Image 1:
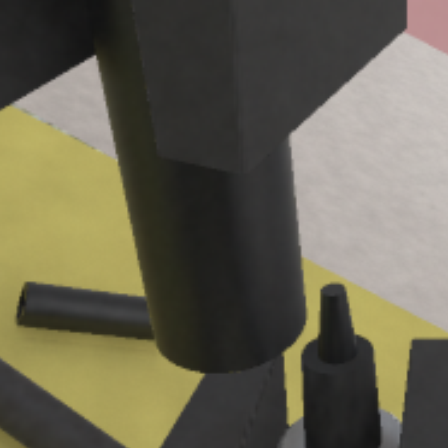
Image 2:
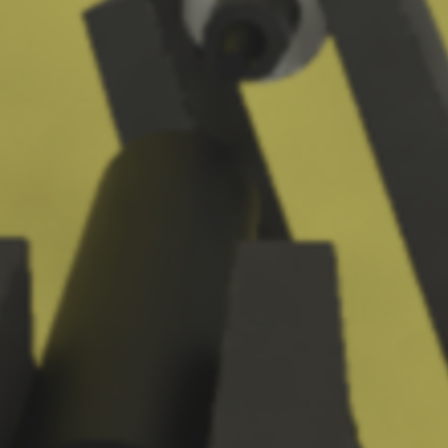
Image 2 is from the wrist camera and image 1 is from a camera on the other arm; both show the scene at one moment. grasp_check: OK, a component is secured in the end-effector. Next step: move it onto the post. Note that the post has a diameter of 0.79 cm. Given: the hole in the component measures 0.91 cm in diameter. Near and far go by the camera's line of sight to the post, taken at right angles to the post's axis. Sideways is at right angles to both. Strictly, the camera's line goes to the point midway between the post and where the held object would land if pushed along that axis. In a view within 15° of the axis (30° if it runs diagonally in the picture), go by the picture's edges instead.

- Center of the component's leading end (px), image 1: (231, 324)
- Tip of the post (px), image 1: (333, 289)
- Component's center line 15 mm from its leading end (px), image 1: (209, 176)
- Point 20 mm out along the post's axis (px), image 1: (320, 91)
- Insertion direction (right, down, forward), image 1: [0.00, 0.92, 0.39]
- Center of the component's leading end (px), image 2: (177, 202)
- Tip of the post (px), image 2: (232, 66)
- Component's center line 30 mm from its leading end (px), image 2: (127, 429)
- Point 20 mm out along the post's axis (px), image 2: (194, 147)
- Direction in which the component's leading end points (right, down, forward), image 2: [0.01, -0.28, 0.96]
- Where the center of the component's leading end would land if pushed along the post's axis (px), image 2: (181, 194)
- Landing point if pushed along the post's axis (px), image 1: (233, 341)
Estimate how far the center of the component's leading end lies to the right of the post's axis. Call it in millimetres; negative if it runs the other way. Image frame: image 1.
-9.3
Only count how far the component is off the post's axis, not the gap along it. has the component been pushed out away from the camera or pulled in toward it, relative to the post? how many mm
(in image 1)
pulled in toward the camera, 6.9 mm
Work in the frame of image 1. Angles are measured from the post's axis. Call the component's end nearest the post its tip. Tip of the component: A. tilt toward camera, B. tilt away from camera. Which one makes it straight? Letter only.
A
